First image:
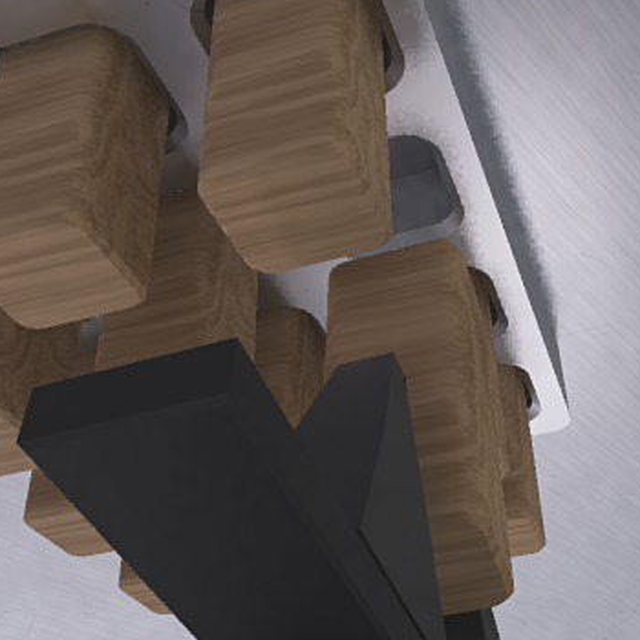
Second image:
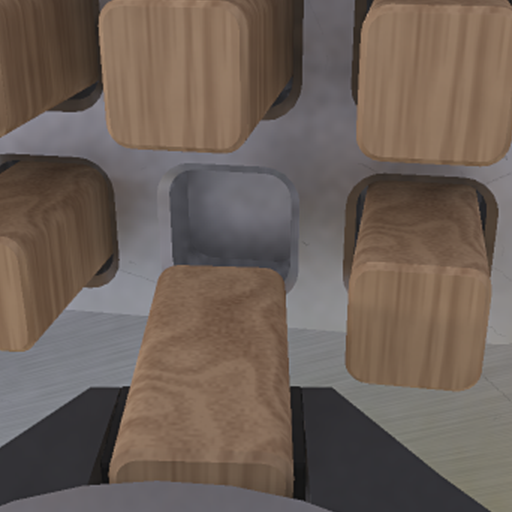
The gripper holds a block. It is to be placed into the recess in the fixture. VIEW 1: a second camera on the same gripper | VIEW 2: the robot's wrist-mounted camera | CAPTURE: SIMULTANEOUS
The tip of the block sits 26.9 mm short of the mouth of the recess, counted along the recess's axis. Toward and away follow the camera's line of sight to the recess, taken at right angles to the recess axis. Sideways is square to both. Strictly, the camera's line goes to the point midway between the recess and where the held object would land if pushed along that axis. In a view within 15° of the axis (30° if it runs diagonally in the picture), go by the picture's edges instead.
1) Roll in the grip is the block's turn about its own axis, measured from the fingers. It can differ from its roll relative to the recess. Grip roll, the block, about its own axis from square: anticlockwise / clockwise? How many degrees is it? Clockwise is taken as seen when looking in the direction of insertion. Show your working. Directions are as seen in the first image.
Across its tip, its midline runs from (348, 309) to (466, 283)
Square in the fingers, that would run from (349, 311) to (466, 282)
So it's rolled about 2° clockwise
So: Clockwise, 2°
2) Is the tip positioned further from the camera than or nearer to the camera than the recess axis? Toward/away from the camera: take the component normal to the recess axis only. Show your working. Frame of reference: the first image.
The first image: tip at (407, 296), recess at (377, 200)
The second image: tip at (221, 320), recess at (228, 234)
Let g be the gap along the axis, d the offset away from the first image's camera, and s the offset to the right in the first image
s ≈ 4.3 mm
In the first image it looks 15.9 mm out along the axis: 0.74 g + 0.68 d - 0.01 s = 15.9
In the second image it looks 6.6 mm across the axis (right is positive): -0.97 d + 0.23 s = 6.6
Solving: g = 26.9 mm, d = -5.8 mm
So: Nearer
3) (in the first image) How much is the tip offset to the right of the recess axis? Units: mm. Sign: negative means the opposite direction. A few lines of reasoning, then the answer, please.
Tip at (407, 296), recess at (377, 200)
Gap along the axis ≈ 26.9 mm
Pushed straight in, it lands at (399, 177)
Its miss has a component of 23.5 px to the right
Scale that way ≈ 5.51 px/mm
Offset = 23.5 / 5.51 = 4.3 mm
So: 4.3
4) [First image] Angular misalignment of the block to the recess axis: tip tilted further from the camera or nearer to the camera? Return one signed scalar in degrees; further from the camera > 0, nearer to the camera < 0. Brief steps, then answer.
If it were straight, the block would be seen about 53° from end-on
It's seen about 43° from end-on
Its tail end leans 53 - 43 = 10° nearer to the camera, so its tip points further from the camera
So: 10
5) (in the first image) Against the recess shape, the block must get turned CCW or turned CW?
CCW
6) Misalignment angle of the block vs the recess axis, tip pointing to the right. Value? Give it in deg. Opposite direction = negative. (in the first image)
1
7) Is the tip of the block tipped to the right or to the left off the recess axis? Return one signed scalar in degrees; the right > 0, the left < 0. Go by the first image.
1
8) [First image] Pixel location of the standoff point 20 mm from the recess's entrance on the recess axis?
(381, 286)
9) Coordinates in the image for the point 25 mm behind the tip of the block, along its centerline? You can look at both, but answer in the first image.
(412, 413)
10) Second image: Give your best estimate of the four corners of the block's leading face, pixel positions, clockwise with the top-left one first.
(163, 267), (280, 271), (275, 370), (165, 367)
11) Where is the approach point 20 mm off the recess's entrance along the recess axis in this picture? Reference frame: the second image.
(205, 273)
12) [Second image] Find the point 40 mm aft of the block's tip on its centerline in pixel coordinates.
(207, 463)
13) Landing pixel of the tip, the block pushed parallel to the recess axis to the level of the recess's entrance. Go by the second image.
(249, 261)
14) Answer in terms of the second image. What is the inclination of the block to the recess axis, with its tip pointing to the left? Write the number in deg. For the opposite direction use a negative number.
9
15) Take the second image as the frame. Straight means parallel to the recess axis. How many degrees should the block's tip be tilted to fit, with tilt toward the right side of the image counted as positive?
9°
